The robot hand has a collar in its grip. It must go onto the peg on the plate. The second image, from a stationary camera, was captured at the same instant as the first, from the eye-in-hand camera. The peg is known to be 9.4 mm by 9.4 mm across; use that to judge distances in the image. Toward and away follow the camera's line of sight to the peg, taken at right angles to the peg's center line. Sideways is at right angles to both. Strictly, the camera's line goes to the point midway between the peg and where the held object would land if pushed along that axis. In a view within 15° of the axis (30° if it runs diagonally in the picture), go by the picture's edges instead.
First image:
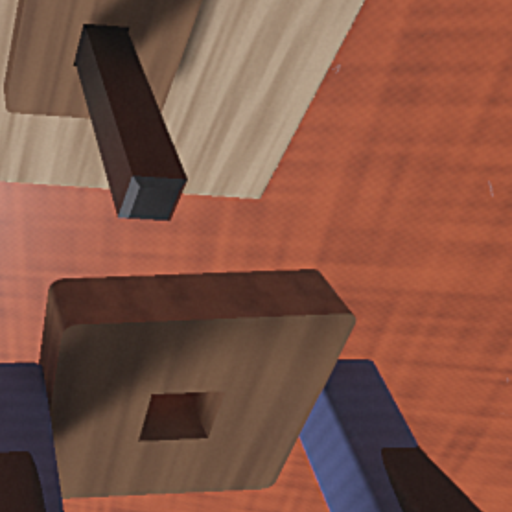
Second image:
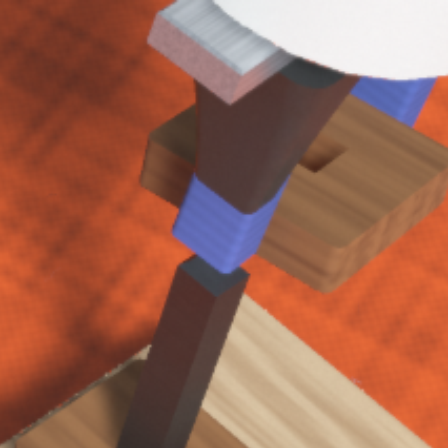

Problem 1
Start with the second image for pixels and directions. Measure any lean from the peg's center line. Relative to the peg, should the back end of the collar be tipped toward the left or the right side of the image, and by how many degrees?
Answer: Toward the right side, 5 degrees
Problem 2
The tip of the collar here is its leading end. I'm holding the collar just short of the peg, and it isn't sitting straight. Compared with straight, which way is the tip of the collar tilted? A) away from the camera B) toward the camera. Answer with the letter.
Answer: B
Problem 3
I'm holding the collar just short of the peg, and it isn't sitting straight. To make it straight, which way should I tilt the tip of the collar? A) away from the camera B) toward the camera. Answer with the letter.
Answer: A
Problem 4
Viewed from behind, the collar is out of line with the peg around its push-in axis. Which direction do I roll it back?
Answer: Clockwise
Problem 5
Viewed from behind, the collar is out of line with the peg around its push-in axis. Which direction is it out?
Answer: Counterclockwise
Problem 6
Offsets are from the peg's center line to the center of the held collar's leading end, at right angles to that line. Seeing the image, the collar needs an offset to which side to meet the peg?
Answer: The left
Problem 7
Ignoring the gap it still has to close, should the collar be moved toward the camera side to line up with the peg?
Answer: No
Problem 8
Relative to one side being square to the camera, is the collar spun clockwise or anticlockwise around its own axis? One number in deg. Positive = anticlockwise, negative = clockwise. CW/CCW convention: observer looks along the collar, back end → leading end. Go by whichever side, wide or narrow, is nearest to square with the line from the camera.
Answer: -25
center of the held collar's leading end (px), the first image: (160, 368)
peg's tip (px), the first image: (153, 204)
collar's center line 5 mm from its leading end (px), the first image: (170, 393)
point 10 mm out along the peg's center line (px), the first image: (167, 244)
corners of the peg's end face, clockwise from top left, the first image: (139, 187), (179, 189), (167, 220), (128, 217)
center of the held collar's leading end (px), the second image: (293, 192)
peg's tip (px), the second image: (216, 264)
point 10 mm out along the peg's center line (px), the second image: (230, 224)
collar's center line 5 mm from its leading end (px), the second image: (300, 167)
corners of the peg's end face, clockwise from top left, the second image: (189, 261), (214, 245), (242, 268), (217, 284)
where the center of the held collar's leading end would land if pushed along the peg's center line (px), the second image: (250, 303)
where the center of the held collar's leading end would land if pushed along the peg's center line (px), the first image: (126, 246)
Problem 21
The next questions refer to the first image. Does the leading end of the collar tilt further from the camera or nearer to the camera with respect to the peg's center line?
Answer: further
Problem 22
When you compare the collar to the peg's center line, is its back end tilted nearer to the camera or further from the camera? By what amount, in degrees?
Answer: 4° nearer
